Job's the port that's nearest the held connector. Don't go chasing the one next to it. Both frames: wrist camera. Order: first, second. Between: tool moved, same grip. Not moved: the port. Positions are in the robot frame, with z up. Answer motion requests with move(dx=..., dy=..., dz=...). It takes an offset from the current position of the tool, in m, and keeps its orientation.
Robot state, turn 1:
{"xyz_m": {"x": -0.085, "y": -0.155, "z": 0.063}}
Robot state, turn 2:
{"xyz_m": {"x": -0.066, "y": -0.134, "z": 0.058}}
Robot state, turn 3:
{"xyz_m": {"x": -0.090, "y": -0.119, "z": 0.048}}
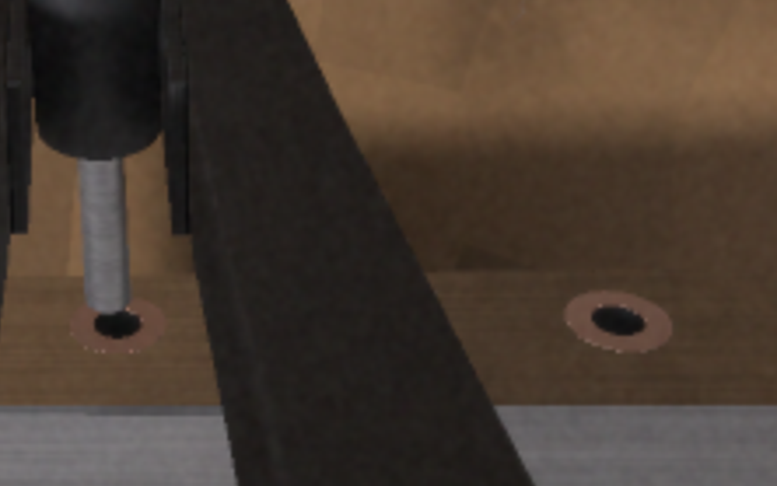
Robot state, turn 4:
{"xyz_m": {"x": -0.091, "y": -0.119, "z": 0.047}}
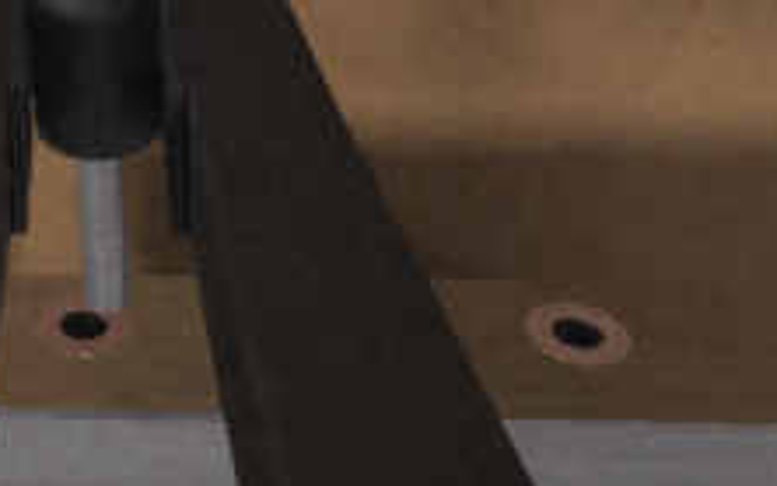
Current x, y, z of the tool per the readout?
{"x": -0.091, "y": -0.119, "z": 0.047}
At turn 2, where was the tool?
{"x": -0.066, "y": -0.134, "z": 0.058}
